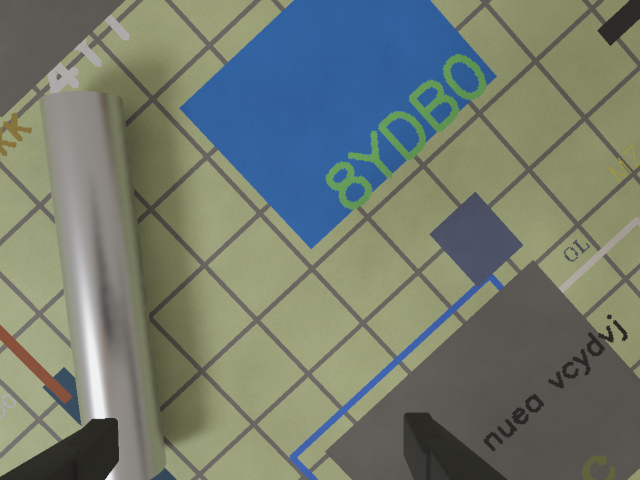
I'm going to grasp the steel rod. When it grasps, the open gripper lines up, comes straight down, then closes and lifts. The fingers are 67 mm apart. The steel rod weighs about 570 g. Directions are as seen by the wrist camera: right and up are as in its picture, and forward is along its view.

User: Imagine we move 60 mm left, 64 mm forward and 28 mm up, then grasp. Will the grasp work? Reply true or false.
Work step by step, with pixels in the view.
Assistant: Open fingertips: (23, 291) and (209, 289)
Their height above the table: 9 mm
Way in: clear.
The fingers overlap it by 18 mm from their tips.
Width at the pads: 27 mm
Once gripped, the pads press on it about 5° from head-on.
Weight: about 570 g
Center of mass: (106, 289), 1 mm horizontally from the middle of where it's gripped
The pads can hold that.
Answer: true

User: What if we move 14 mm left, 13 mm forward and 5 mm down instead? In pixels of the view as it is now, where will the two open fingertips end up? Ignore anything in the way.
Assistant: (87, 438) and (343, 433)
